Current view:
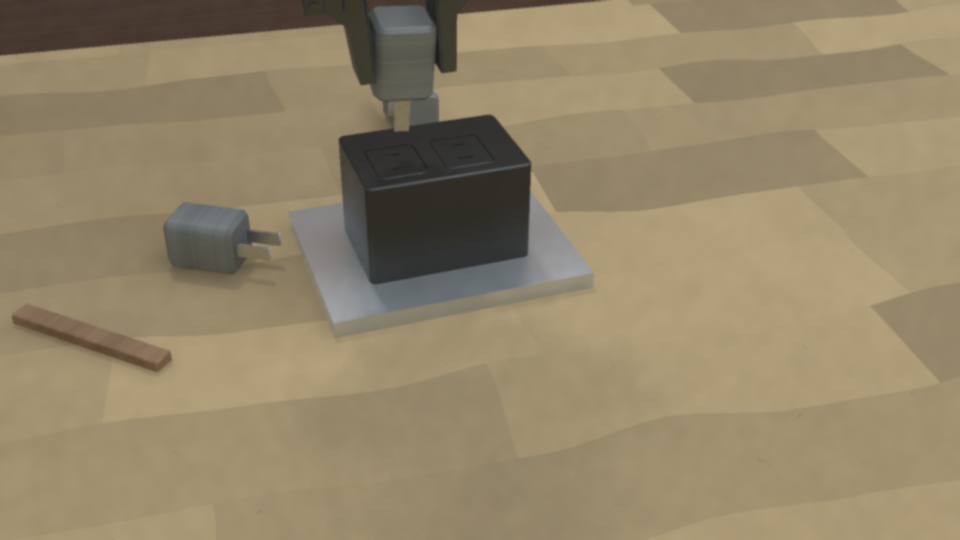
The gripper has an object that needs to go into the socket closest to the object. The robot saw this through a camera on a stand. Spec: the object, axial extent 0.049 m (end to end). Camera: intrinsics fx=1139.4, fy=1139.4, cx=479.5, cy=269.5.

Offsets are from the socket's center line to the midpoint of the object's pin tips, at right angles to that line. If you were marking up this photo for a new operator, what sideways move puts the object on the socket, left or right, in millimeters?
Left, 1.6 mm
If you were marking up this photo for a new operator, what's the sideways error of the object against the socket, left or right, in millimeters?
Right, 1.6 mm
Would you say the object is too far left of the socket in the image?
No
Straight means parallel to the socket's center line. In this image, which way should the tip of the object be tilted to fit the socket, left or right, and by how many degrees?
Right, 3.7 degrees
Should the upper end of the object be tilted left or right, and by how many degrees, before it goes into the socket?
Left, 3.7 degrees
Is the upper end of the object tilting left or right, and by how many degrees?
Right, 3.7 degrees
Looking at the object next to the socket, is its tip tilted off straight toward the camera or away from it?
Its tip is tilted off away from the camera.
